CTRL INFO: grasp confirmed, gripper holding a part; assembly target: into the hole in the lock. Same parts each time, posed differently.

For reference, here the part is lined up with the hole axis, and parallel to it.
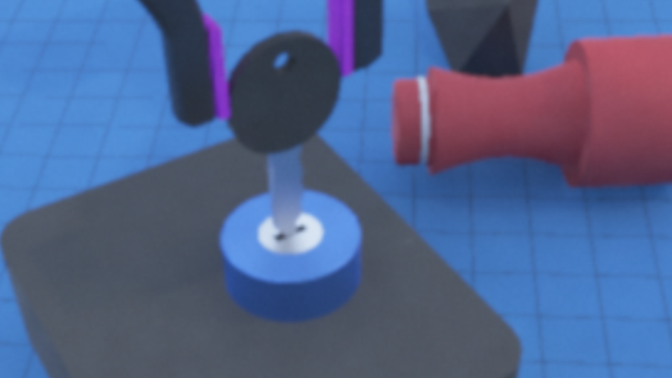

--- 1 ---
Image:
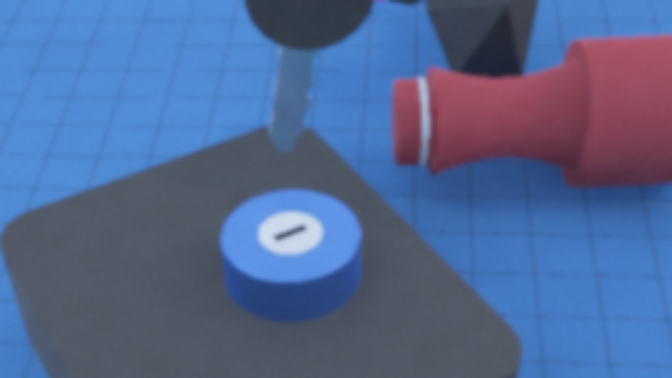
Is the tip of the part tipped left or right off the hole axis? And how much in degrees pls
9.7° left
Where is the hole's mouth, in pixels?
(290, 232)
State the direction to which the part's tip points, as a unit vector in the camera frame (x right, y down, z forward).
[-0.11, 0.71, 0.69]

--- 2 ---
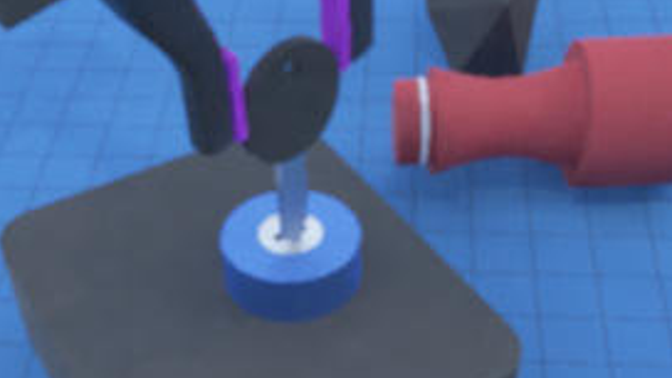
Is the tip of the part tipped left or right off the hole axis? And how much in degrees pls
0.0°
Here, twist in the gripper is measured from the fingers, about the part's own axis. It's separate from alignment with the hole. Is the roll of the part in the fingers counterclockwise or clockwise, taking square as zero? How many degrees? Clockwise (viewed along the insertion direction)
0.2° counterclockwise
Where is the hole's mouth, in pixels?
(290, 232)
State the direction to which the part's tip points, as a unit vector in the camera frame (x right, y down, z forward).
[0.05, 0.67, 0.74]

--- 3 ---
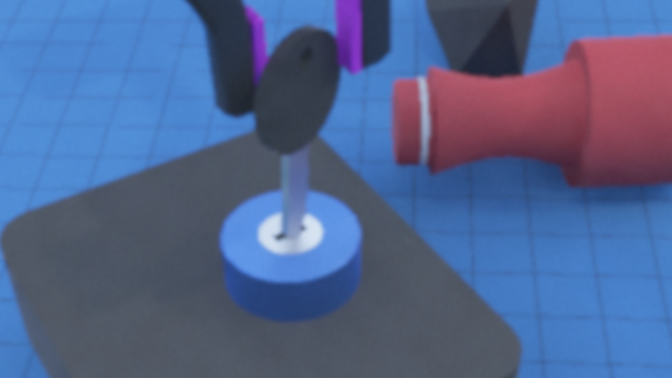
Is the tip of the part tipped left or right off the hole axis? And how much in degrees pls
3.6° left
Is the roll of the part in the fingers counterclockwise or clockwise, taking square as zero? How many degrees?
24.2° counterclockwise
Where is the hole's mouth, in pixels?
(290, 232)
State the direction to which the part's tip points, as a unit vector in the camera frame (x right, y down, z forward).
[-0.01, 0.72, 0.70]

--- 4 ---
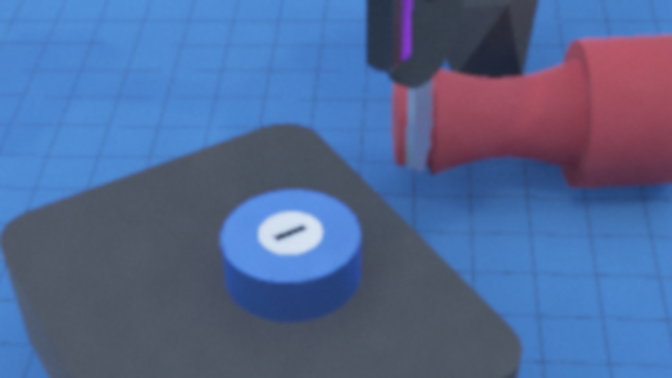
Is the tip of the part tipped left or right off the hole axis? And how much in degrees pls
1.0° right
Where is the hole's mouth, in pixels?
(290, 232)
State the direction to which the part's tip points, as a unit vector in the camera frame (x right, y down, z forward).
[0.07, 0.70, 0.71]

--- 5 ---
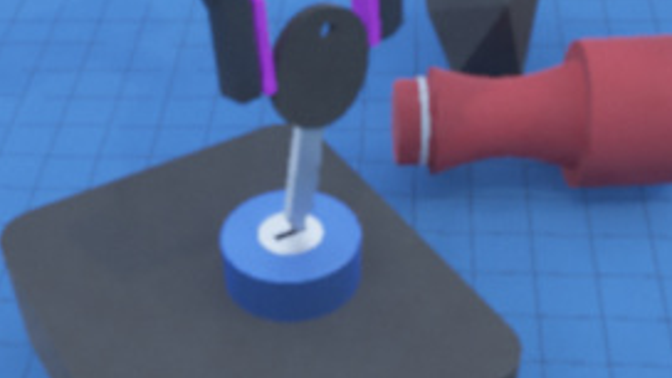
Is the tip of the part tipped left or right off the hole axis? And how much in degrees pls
9.6° left
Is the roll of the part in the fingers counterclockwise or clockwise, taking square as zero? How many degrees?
1.1° counterclockwise
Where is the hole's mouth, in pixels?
(290, 232)
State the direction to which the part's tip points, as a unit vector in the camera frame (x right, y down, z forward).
[-0.11, 0.85, 0.51]

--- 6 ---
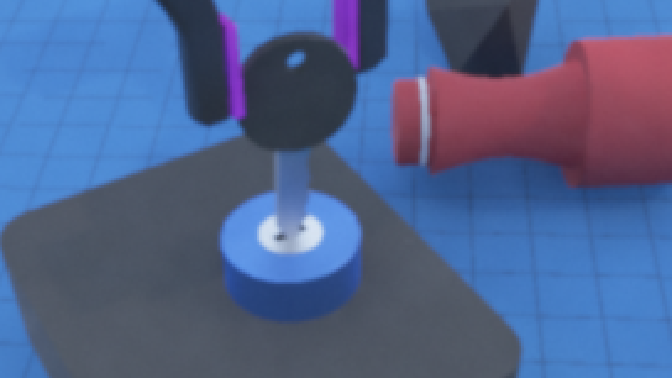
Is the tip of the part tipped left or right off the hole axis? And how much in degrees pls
2.8° left
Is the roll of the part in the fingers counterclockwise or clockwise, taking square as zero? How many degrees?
13.6° clockwise
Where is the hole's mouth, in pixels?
(290, 232)
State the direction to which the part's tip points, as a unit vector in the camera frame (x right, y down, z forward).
[0.00, 0.69, 0.73]

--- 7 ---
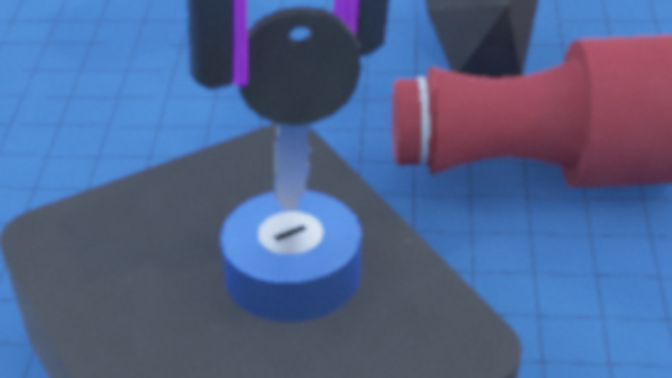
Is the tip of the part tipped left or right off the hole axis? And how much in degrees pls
4.4° left
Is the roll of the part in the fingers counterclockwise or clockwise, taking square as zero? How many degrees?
18.4° clockwise
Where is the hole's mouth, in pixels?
(290, 232)
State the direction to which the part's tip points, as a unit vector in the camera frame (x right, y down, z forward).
[-0.02, 0.67, 0.74]
